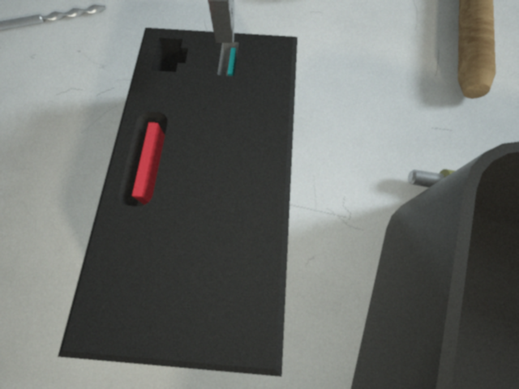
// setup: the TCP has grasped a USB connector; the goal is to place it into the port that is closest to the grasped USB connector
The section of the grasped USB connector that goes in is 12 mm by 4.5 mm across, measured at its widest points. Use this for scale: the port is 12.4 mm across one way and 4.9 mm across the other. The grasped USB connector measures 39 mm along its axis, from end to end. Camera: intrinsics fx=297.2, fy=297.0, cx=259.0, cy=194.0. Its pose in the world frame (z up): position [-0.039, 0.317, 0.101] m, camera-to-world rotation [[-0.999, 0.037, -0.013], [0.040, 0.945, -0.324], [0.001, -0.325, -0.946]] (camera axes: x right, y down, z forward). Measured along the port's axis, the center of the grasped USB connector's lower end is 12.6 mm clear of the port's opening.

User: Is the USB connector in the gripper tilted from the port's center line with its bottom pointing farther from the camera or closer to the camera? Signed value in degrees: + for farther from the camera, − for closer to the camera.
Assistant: 2
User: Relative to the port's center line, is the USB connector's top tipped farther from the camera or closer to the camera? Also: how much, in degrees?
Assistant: Closer, 2°
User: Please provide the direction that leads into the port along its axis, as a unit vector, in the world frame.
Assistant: [0.00, 0.00, -1.00]
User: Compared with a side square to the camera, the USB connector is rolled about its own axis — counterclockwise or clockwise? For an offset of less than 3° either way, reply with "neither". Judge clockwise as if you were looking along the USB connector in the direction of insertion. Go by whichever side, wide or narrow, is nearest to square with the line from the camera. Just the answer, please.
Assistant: Clockwise
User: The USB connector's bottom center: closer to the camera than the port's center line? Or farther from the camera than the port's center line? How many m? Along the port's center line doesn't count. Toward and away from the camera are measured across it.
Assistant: Closer, 0.0014 m
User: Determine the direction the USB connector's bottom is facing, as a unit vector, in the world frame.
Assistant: [0.00, -0.03, -1.00]
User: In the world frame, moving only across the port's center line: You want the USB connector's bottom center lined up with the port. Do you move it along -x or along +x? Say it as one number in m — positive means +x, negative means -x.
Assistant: 0.0005
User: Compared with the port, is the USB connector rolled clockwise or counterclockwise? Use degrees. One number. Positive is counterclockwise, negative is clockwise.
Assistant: 4
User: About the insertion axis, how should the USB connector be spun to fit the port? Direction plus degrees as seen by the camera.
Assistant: CW 4°
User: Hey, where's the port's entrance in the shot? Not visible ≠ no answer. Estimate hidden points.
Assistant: [228, 58]
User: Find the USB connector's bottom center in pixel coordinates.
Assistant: [225, 24]
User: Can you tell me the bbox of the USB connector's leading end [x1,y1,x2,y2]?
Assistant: [215, 5, 234, 43]
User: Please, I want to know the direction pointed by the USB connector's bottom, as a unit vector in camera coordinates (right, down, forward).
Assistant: [0.00, 0.30, 0.96]
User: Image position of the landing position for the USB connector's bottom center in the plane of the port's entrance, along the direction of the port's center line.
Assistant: [230, 62]
